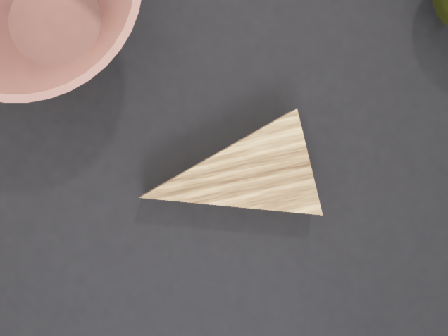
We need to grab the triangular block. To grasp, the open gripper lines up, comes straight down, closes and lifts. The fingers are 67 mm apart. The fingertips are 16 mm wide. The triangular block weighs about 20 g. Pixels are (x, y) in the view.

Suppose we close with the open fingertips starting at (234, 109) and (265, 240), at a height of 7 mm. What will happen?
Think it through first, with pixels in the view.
Way in: clear.
The fingers overlap it by 8 mm from their tips.
Width at the pads: 39 mm
Once gripped, the pads press on it about 15° from head-on.
Weight: about 20 g
Center of mass: (250, 172), 0 mm horizontally from the middle of where it's gripped
The pads can hold that.
Answer: It's held firmly, and lifts cleanly.
